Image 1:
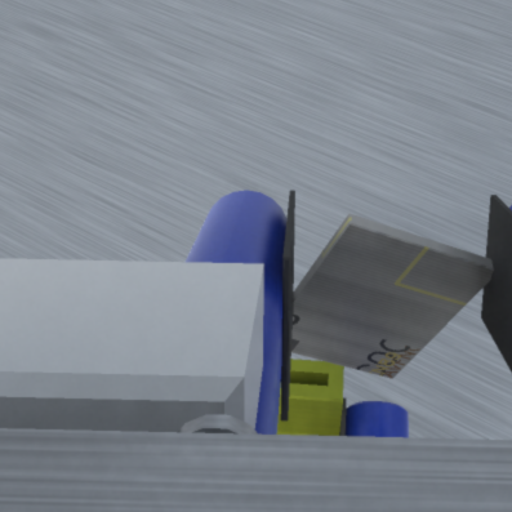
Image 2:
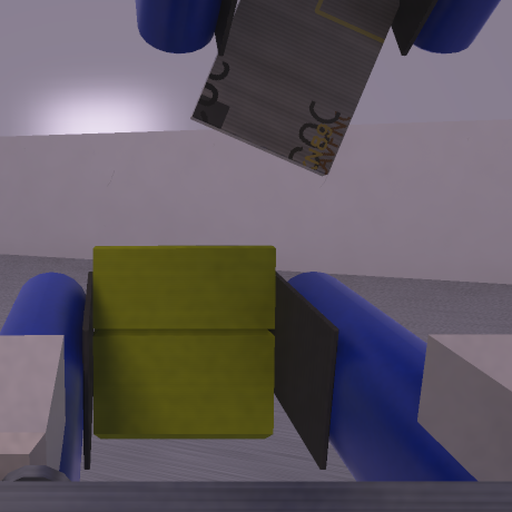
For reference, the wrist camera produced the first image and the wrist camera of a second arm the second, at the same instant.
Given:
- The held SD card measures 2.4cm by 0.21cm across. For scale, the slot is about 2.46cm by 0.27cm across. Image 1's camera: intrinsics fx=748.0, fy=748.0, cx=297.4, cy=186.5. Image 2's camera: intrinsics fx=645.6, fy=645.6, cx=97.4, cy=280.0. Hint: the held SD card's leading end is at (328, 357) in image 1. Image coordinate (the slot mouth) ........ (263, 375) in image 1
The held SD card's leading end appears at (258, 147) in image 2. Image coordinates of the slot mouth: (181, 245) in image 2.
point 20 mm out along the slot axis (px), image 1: (261, 313)
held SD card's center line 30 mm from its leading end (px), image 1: (419, 250)
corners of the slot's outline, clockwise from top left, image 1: (200, 364), (328, 373), (328, 386), (197, 376)
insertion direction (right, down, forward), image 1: [-0.02, 0.70, 0.71]
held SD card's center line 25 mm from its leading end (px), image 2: (318, 3)
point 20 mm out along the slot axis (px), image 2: (181, 128)
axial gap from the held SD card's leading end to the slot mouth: 16 mm
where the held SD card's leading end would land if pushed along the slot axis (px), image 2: (257, 245)
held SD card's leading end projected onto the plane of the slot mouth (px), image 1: (324, 404)

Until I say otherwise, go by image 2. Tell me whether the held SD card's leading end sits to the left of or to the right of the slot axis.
right

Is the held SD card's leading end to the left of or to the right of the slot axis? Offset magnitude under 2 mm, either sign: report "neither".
right

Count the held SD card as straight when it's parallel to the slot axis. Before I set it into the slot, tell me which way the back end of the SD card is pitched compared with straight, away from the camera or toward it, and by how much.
Away from the camera by 7°

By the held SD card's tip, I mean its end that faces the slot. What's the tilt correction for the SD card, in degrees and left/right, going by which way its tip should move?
22° right

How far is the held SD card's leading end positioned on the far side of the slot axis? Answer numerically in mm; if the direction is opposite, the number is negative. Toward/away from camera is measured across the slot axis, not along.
-3

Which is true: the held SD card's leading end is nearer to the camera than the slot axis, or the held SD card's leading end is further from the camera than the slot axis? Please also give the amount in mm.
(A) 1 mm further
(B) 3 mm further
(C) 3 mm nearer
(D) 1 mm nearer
C

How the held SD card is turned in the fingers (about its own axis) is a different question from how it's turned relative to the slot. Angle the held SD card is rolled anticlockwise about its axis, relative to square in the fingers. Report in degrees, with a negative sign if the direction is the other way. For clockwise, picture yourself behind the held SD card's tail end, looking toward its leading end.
0

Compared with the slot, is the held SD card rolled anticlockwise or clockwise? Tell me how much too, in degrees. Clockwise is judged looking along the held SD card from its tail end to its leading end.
anticlockwise, 3°
